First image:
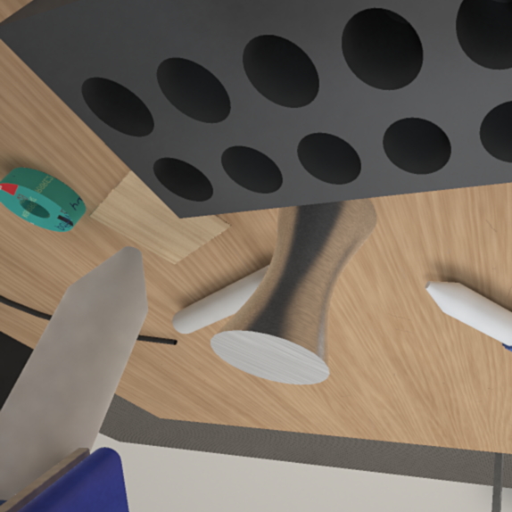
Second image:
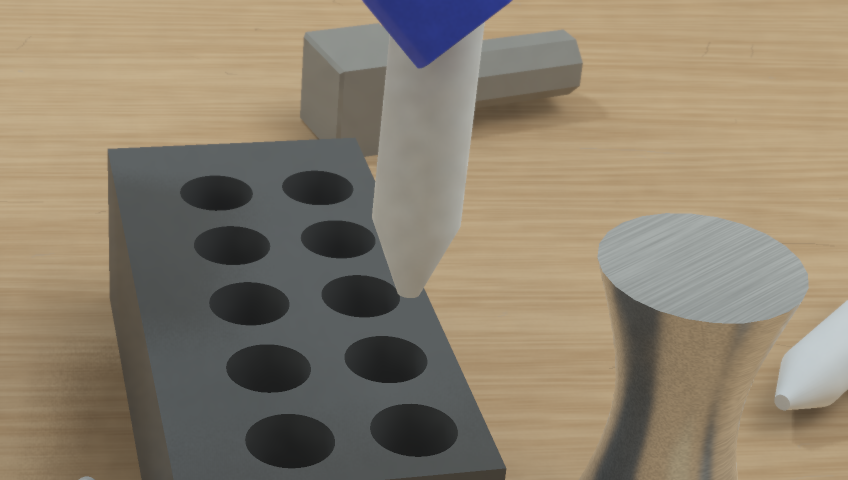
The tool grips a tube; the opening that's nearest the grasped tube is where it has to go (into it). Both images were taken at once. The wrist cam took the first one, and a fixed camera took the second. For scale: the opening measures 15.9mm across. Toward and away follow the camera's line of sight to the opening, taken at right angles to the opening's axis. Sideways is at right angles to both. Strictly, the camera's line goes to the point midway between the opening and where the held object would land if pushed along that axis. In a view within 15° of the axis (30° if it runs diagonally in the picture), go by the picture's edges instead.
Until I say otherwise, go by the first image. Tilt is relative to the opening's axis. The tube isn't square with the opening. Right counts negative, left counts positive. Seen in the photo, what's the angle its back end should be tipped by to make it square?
7°

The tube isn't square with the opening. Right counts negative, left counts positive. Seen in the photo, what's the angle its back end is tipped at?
-7°

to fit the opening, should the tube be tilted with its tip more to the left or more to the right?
right

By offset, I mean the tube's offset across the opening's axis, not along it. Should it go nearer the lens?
No

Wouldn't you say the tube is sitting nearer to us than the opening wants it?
Yes

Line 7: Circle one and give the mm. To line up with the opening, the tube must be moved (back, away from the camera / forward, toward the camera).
Back, away from the camera, 3.7 mm
